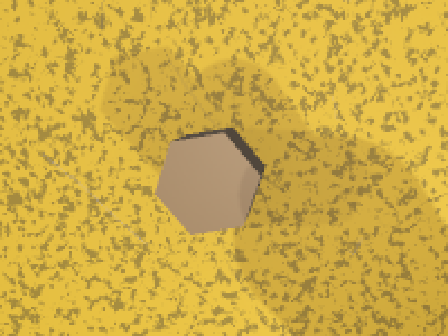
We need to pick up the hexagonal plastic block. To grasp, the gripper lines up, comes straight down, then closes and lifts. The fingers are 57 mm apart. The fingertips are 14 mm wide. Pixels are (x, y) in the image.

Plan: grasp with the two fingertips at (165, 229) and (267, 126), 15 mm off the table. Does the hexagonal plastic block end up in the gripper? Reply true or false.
true
